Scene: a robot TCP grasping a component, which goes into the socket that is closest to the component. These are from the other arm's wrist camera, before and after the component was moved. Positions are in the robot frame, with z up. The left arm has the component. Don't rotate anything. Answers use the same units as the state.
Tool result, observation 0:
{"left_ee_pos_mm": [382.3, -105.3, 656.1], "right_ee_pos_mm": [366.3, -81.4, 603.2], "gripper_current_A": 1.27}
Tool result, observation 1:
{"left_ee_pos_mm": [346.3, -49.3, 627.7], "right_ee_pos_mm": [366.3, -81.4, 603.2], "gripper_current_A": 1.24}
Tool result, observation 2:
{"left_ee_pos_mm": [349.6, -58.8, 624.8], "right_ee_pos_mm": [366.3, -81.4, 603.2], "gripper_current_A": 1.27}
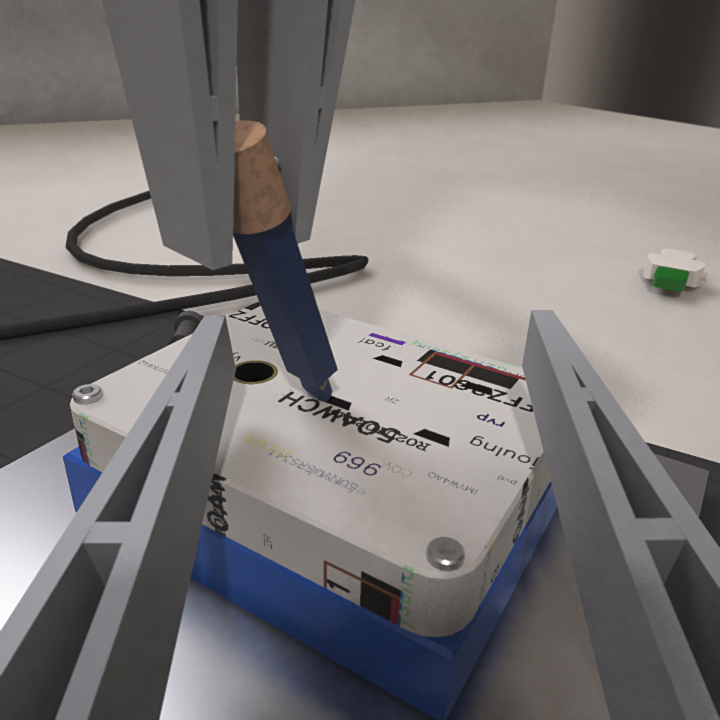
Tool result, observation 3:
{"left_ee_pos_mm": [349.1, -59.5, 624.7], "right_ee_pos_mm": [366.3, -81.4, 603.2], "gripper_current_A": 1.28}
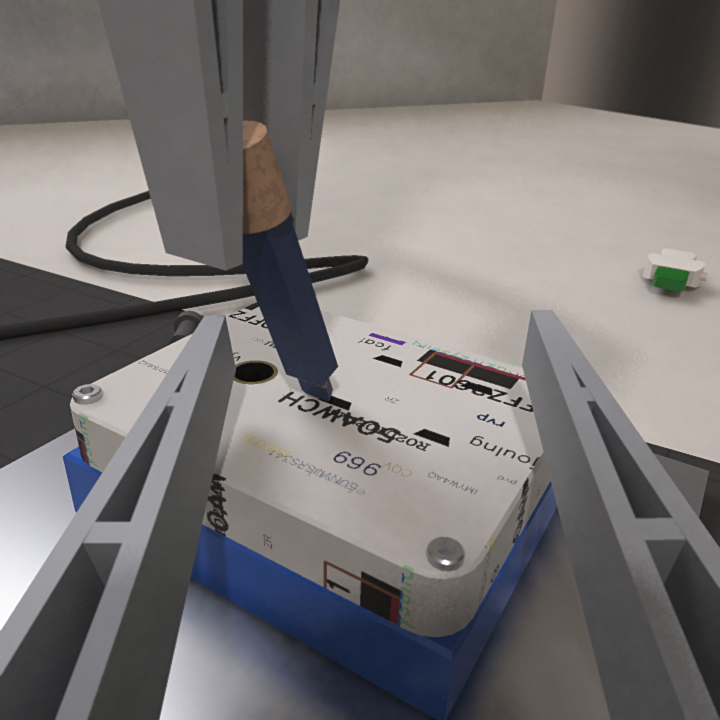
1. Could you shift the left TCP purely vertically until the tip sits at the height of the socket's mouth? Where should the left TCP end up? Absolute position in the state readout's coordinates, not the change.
[349.1, -59.5, 623.9]
